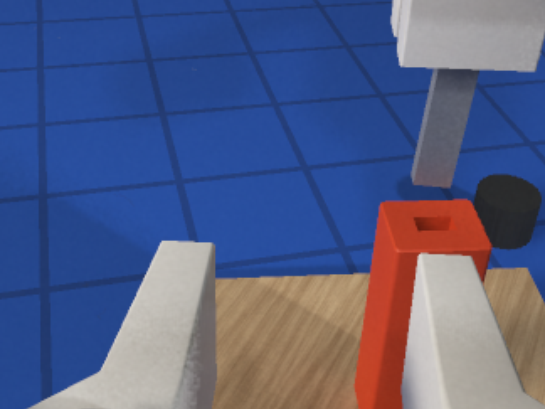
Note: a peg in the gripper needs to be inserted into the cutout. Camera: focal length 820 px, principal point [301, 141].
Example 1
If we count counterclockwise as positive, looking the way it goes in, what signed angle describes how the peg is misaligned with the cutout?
-7°

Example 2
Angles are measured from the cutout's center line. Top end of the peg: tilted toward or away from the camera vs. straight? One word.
away

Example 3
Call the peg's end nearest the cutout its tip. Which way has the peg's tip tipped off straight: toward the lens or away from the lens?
Toward the lens, by 3°.

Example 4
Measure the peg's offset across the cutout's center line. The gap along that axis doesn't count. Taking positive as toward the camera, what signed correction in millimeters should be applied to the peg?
+3 mm

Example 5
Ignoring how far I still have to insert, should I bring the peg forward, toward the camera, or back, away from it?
I should bring it forward.

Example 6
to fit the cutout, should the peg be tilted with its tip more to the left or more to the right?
right

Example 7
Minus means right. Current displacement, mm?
2 mm

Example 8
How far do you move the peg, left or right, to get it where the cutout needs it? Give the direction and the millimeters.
2 mm right
